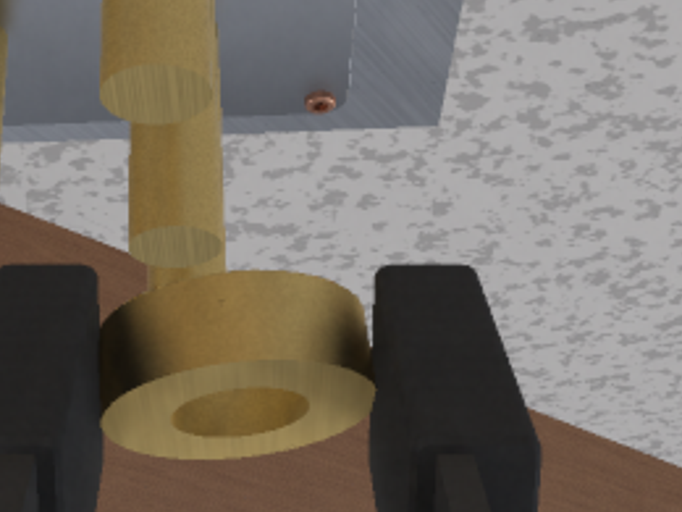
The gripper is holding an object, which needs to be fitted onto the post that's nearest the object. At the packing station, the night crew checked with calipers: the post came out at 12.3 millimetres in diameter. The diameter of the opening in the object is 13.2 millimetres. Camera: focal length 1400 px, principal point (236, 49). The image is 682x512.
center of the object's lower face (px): (231, 327)
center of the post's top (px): (156, 95)
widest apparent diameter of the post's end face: 113 px
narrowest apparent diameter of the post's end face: 60 px
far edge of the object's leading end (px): (229, 376)
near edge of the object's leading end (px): (233, 269)
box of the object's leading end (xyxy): [97, 268, 363, 377]
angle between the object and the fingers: 39°
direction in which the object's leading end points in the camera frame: [-0.10, -0.82, 0.56]
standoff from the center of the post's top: 27 mm
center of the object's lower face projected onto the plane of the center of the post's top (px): (223, 94)
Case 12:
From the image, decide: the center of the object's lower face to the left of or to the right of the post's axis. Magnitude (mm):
right, 7 mm
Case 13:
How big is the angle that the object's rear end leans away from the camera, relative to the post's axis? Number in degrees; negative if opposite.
0
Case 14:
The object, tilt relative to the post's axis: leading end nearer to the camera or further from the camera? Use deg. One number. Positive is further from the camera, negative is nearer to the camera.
0
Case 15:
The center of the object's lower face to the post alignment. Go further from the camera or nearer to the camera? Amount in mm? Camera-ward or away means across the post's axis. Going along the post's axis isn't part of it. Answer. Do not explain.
0 mm
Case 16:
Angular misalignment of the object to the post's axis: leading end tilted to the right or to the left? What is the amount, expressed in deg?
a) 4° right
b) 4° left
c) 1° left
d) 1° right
b
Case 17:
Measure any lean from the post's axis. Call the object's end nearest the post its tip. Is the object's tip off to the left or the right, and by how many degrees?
The left, 4°
